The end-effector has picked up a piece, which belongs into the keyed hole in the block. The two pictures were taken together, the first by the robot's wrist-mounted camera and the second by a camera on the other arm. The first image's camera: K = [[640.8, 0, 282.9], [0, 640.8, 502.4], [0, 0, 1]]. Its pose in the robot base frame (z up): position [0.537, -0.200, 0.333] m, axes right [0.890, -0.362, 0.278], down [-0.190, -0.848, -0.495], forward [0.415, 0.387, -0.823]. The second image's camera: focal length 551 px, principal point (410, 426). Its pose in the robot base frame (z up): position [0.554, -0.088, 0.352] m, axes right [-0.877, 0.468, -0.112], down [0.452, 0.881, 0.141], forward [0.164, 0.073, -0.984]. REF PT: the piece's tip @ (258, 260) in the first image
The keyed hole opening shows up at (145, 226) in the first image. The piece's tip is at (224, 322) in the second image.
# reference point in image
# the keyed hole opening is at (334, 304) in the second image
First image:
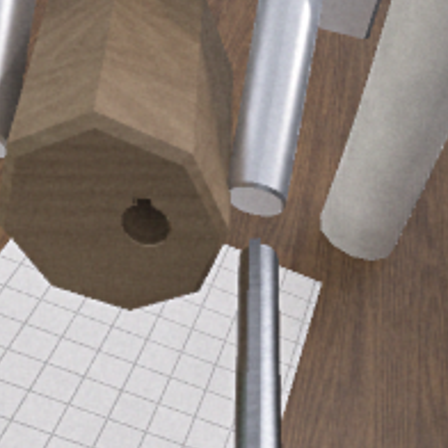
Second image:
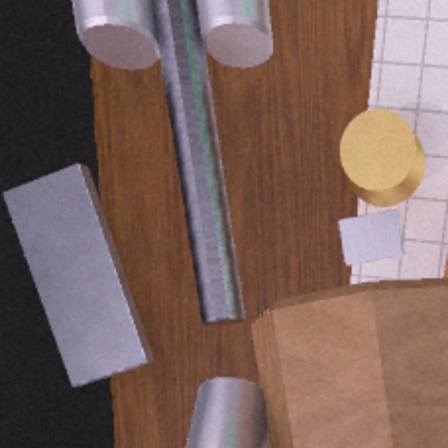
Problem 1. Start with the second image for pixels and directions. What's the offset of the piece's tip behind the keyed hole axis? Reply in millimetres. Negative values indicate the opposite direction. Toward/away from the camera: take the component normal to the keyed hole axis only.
8.9

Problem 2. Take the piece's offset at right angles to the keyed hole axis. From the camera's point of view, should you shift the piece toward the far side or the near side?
The near side

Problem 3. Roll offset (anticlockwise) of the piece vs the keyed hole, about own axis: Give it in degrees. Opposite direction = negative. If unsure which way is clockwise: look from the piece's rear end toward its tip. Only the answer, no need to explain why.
10.6
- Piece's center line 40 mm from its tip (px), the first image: (257, 436)
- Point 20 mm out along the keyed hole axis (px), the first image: (136, 309)
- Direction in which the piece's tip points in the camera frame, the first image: [-0.02, -0.88, 0.48]
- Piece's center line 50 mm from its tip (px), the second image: (179, 31)
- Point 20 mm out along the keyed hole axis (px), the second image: (316, 185)
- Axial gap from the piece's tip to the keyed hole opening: 0.2 mm
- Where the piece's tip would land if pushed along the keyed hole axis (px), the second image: (224, 323)
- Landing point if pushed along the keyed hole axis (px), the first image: (258, 259)

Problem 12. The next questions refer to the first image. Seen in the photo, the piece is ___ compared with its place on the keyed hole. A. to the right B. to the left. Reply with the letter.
A

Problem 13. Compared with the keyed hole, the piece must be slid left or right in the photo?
Left
